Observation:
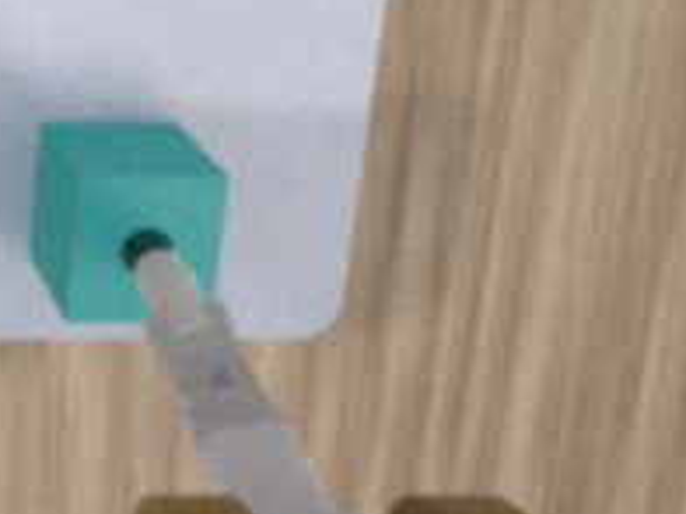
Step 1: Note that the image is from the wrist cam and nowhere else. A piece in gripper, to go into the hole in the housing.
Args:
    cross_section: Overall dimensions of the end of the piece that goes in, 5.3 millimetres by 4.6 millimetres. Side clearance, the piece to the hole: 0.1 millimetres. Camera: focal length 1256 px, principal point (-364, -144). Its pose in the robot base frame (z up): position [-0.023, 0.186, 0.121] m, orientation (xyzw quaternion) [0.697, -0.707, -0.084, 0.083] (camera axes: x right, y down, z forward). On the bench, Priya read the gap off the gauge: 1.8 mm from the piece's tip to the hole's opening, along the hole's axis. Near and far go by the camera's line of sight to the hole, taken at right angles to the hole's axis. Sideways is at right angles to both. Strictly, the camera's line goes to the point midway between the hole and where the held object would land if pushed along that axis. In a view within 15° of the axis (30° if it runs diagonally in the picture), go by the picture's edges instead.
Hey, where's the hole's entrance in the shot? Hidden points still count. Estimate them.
(146, 251)
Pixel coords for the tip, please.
(160, 272)
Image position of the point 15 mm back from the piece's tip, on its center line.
(214, 379)
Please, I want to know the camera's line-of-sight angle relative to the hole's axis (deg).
37
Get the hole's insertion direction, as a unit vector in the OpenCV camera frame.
[0.00, -0.23, 0.97]
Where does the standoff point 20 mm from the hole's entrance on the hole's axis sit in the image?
(251, 394)
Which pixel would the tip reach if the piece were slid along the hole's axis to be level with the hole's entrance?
(153, 261)
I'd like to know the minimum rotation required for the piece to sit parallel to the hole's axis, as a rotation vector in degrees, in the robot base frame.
[7, 0, 0]
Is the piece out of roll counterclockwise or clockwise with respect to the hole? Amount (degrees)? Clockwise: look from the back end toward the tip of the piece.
18° counterclockwise
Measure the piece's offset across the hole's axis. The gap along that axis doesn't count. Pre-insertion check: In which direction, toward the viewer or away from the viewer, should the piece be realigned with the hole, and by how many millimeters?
Toward the viewer, 1.2 mm
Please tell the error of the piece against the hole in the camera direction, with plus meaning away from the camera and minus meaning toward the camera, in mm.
+1.2 mm
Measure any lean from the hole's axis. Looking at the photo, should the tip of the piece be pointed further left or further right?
It should be pointed further left.
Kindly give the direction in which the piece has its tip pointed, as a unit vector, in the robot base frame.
[0.01, -0.12, -0.99]
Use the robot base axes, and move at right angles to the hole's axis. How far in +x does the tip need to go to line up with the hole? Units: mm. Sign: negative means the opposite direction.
1.0
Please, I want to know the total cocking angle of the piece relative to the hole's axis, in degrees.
7
